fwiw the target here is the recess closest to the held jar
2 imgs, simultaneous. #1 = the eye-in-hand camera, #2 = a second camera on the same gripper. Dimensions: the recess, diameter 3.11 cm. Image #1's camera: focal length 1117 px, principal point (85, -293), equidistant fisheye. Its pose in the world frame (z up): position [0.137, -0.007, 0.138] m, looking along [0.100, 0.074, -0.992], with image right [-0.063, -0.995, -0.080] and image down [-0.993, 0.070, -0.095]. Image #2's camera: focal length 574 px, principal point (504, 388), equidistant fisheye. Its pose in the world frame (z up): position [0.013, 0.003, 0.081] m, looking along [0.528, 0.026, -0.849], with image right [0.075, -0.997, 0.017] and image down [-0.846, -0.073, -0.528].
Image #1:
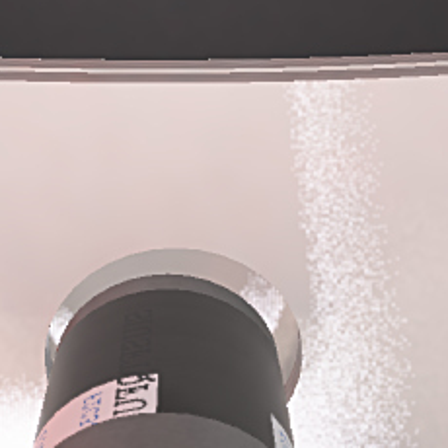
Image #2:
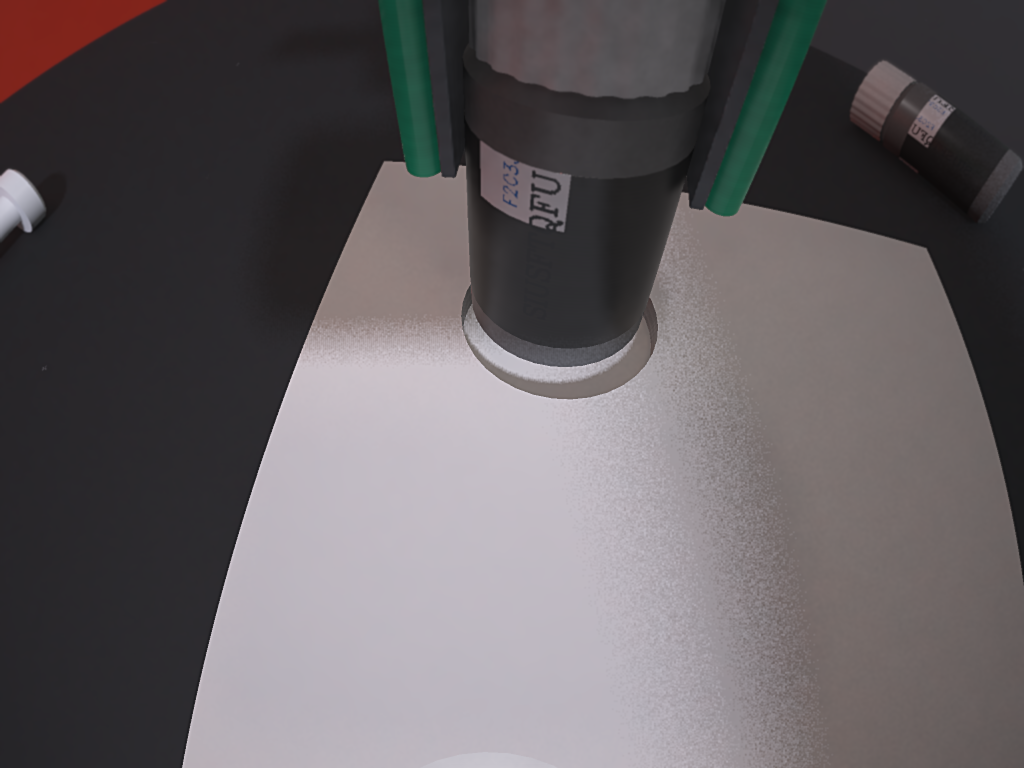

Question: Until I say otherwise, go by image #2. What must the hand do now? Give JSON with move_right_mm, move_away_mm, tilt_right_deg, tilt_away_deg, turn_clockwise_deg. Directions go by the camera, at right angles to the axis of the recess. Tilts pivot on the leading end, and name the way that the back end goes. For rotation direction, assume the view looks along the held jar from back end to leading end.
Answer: {"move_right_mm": 0.8, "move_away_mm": -0.5, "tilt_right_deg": 0, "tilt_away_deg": 0, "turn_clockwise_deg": 0}
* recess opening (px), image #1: (173, 361)
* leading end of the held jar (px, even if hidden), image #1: (166, 364)
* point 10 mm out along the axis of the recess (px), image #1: (172, 400)
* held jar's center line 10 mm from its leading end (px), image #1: (165, 403)
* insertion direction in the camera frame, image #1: [0.08, 0.10, 0.99]
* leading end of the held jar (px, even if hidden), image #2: (557, 304)
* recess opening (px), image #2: (560, 313)
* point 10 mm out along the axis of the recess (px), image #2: (567, 269)
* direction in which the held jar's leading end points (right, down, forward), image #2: [-0.02, 0.53, 0.85]
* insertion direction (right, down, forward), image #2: [-0.02, 0.53, 0.85]
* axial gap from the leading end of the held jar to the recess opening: 1.6 mm
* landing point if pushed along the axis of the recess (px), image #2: (556, 310)
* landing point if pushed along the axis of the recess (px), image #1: (166, 357)
